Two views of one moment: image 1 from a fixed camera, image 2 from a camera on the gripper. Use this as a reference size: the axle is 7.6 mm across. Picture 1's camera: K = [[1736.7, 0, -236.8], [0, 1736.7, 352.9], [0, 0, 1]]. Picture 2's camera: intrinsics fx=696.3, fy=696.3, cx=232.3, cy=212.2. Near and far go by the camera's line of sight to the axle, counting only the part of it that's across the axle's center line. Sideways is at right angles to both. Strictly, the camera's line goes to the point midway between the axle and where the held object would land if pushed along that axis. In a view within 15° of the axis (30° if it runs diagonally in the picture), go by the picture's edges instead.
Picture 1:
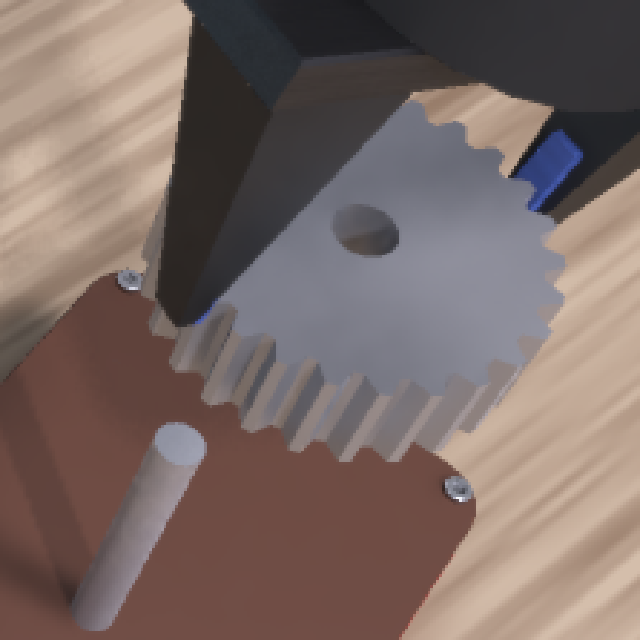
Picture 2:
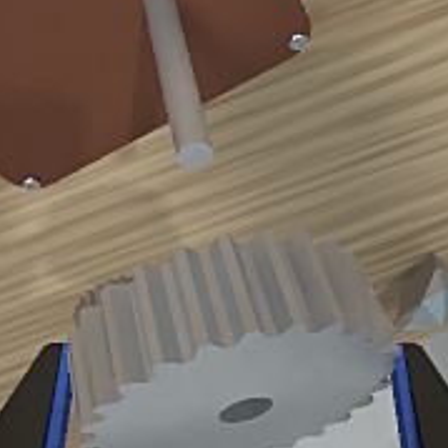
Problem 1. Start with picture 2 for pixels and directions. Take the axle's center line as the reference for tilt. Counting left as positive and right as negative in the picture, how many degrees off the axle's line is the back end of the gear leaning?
-3°
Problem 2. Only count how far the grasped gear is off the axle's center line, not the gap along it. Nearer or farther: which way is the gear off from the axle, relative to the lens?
Nearer
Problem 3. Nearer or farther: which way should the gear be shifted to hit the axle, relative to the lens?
Farther
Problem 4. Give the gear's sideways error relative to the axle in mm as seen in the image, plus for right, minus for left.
-2.2 mm
